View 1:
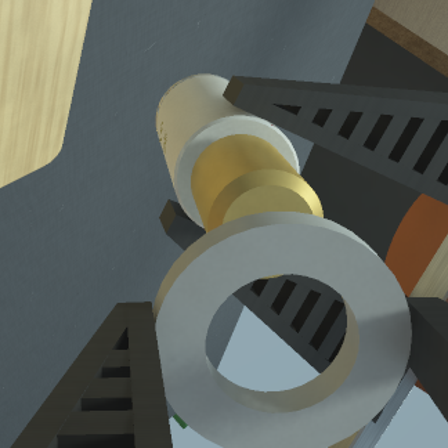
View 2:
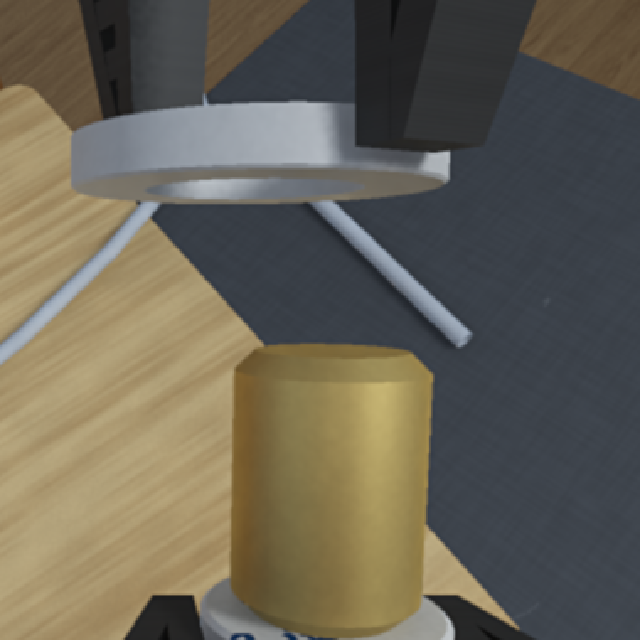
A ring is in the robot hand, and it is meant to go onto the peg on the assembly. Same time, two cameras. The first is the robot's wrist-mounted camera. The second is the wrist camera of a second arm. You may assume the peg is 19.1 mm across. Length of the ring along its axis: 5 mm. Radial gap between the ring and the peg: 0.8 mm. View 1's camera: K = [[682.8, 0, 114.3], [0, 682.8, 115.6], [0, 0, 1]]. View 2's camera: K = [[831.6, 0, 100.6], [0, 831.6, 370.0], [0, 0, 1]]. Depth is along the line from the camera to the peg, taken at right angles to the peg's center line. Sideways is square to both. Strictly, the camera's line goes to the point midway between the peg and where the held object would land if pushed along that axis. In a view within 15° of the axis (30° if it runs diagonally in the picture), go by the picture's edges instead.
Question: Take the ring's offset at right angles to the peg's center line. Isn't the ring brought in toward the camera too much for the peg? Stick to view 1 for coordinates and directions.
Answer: No
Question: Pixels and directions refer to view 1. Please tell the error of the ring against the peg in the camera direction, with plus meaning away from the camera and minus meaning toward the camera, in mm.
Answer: +6.0 mm
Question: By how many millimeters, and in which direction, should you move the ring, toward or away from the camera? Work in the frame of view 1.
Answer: 6.0 mm toward the camera
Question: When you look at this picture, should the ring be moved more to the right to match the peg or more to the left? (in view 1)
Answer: right
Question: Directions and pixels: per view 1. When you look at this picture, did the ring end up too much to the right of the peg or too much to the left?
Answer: left
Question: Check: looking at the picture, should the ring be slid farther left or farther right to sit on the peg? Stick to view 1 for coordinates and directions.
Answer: Farther right
